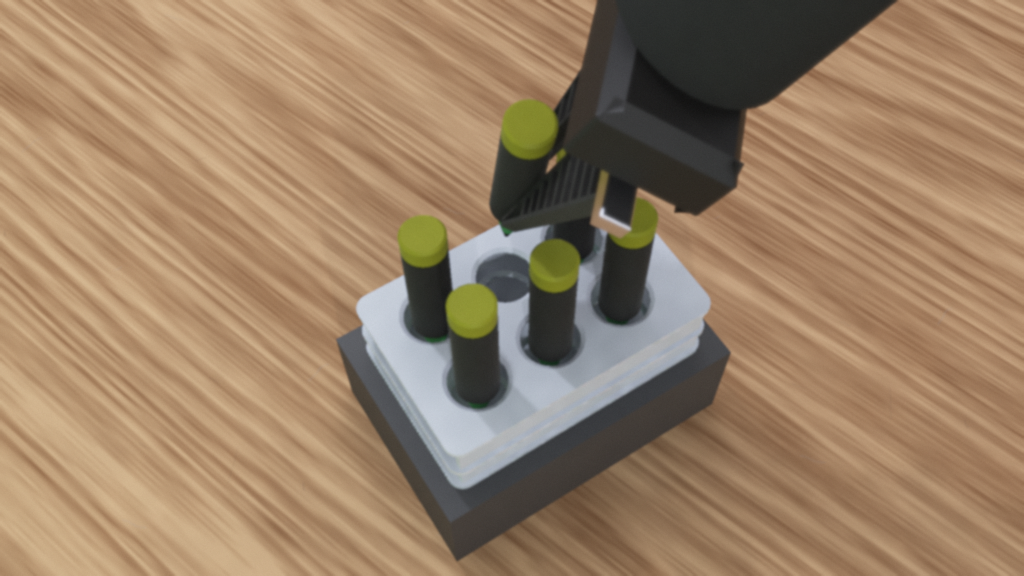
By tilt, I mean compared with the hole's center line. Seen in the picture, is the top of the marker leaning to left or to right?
right

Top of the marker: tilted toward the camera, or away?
Toward

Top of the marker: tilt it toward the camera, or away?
Away

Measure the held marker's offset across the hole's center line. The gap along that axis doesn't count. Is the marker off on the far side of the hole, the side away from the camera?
Yes

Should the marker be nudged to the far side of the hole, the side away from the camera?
No

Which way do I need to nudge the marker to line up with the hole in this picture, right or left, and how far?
Left, 0.9 mm

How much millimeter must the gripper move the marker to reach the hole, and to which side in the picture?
0.9 mm to the left

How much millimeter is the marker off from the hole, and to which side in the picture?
0.9 mm to the right
